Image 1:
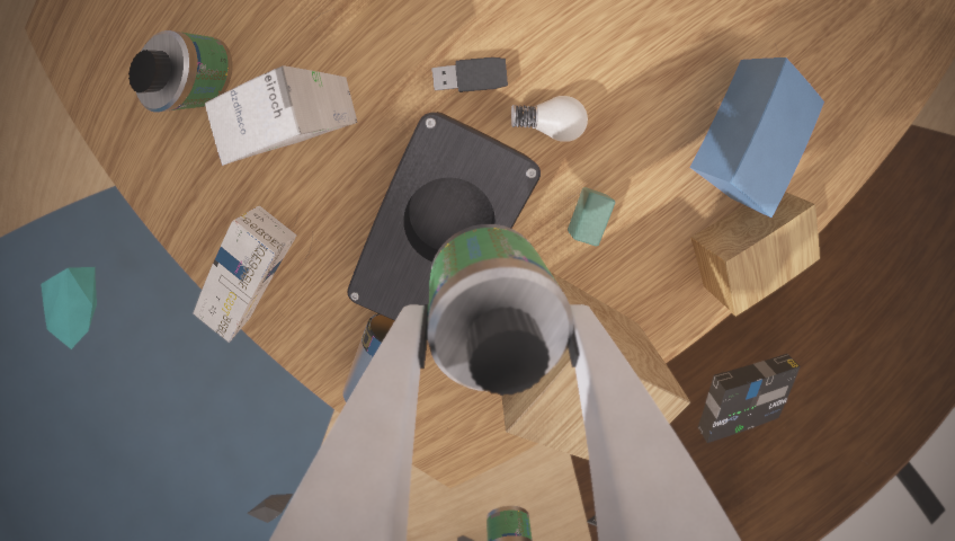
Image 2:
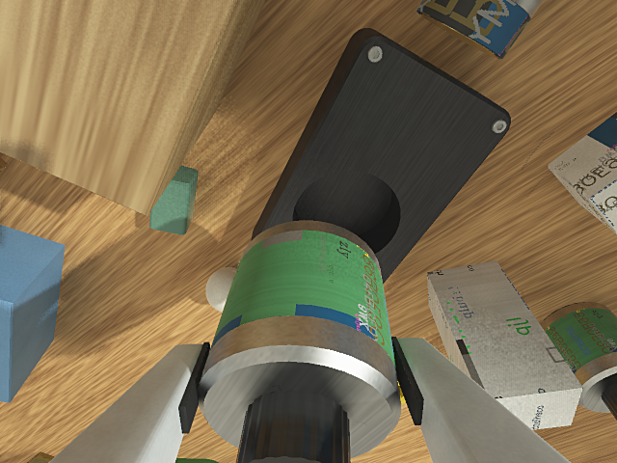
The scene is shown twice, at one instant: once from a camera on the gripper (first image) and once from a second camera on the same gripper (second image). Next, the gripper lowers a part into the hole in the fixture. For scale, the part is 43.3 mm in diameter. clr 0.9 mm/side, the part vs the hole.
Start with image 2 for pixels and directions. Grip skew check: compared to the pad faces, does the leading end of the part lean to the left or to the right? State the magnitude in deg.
5 deg right
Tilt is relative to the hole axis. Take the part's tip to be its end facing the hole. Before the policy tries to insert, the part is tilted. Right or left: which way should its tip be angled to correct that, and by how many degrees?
Left, 4 degrees
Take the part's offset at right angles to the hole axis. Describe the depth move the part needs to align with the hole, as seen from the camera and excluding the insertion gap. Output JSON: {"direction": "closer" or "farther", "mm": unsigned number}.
{"direction": "farther", "mm": 10}
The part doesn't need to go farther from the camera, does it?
Yes, it does.
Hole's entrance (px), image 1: (449, 223)
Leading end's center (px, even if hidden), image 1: (485, 275)
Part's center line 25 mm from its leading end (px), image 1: (494, 306)
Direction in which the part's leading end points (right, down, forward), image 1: [-0.09, -0.39, 0.92]
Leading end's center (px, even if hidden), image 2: (309, 275)
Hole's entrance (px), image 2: (346, 220)
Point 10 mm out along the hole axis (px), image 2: (348, 233)
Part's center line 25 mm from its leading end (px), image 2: (303, 341)
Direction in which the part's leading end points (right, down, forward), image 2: [0.06, -0.57, 0.82]
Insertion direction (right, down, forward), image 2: [-0.01, -0.56, 0.83]
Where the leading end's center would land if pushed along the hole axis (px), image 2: (307, 203)
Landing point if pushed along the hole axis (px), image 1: (482, 238)
